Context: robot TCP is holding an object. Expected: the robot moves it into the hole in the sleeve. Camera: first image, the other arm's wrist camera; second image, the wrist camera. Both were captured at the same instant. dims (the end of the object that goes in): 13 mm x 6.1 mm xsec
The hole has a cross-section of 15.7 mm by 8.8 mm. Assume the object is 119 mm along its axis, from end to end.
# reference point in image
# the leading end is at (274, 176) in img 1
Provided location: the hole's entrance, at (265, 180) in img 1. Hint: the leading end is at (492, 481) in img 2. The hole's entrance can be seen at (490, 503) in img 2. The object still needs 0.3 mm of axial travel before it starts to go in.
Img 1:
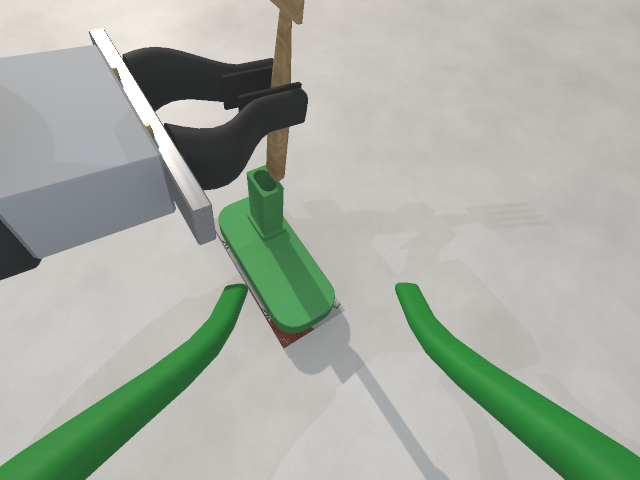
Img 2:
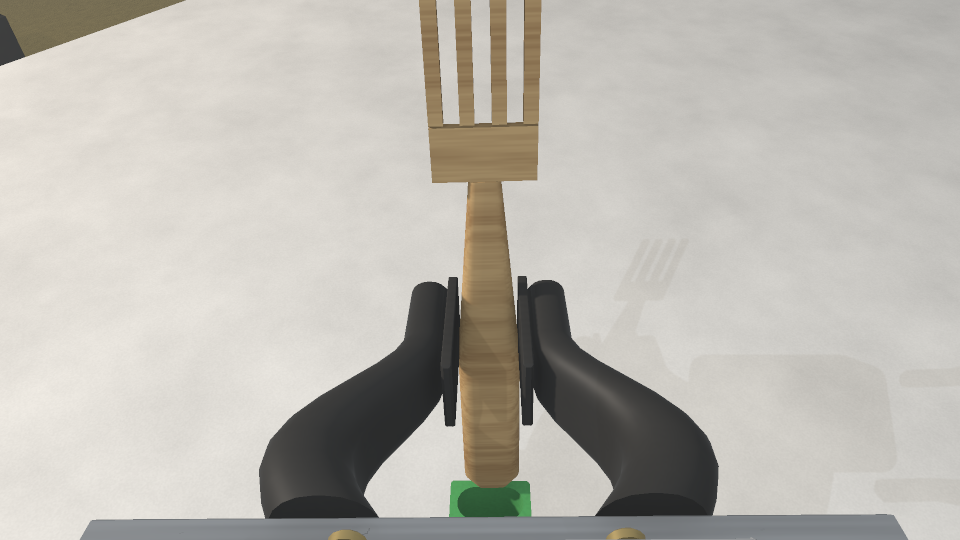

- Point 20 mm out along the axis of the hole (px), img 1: (264, 152)
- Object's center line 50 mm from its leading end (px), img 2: (488, 318)
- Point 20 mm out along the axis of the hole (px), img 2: (491, 449)
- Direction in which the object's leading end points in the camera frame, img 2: [0.03, 0.84, 0.55]
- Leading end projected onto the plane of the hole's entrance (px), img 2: (492, 482)
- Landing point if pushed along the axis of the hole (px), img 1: (274, 177)
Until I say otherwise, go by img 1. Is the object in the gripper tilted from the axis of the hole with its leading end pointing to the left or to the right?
Left
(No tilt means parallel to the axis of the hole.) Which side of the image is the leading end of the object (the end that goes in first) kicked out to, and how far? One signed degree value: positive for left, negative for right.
3°
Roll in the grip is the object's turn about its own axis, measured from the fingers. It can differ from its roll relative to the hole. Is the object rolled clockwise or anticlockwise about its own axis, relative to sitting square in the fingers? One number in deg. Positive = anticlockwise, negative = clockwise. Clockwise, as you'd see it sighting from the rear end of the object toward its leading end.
1
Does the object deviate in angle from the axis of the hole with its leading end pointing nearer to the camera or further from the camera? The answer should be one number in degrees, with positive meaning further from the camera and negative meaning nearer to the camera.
-3
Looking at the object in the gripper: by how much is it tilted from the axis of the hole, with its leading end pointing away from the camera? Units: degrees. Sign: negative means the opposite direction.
-3
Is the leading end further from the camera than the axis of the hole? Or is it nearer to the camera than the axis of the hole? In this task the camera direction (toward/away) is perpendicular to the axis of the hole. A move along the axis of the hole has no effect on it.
Further
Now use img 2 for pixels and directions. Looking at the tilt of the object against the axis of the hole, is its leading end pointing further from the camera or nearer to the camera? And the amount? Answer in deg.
Nearer, 4 degrees
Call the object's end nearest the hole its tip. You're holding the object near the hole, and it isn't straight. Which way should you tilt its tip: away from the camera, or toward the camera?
away
